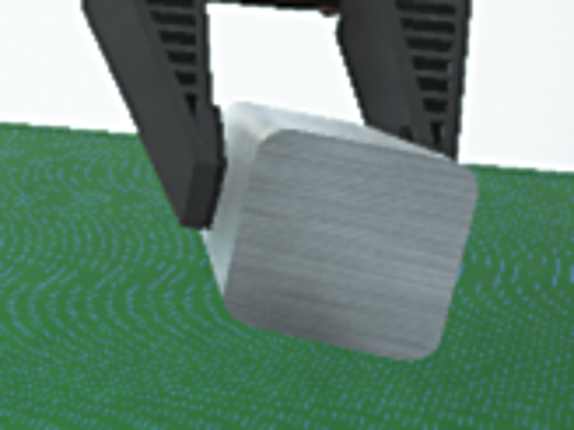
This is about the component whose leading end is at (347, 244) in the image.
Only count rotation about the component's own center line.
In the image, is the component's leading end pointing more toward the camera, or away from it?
Toward
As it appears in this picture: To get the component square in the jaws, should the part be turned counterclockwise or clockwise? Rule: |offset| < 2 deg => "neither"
Counterclockwise
